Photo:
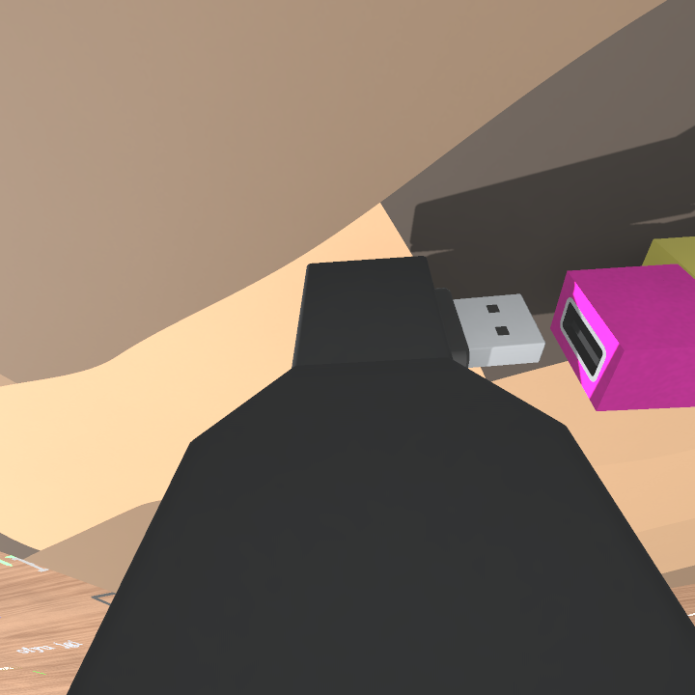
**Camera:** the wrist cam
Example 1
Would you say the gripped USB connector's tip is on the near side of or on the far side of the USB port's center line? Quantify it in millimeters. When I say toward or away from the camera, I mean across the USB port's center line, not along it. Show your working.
Leading end at [530, 326], USB port at [580, 337]
Gap along the axis ≈ 6.7 mm
Pushed straight in, it lands at [572, 324]
Its miss has a component of 8.2 px to the far side
Scale that way ≈ 2.99 px/mm
Offset = 8.2 / 2.99 = 2.7 mm
Answer: 2.7 mm to the far side
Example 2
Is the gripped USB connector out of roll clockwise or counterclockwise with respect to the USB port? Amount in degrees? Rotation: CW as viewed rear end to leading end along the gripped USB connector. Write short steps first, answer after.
Across its leading end, its midline runs from [518, 303] to [543, 353]
Matched to the USB port, that would run from [518, 305] to [543, 351]
So it's rolled about 5° clockwise
Answer: 5 deg clockwise
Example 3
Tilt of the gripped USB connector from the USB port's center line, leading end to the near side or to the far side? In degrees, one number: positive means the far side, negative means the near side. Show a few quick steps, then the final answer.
Leading end at [530, 326]
10 mm back along its center line: [468, 331]
If it were straight, that would be at [468, 330]
The difference has a component of 0.4 px to the near side
At about 1.37 px/mm, that's 0.4 / 1.37 = 0.3 mm
Its rear end leans asin(0.3 / 10) = 2° that way, so its leading end points to the far side
Answer: 2
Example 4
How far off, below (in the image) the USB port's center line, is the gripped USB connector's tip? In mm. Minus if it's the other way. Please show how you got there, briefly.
Leading end at [530, 326], USB port at [580, 337]
Gap along the axis ≈ 6.7 mm
Pushed straight in, it lands at [572, 324]
Its miss has a component of 13.9 px toward the top of the picture
Scale that way ≈ 6.26 px/mm
Offset = 13.9 / 6.26 = 2.2 mm
Answer: -2.2
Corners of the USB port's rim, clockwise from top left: [569, 300], [604, 352], [593, 378], [561, 325]
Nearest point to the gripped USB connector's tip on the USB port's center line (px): [537, 340]
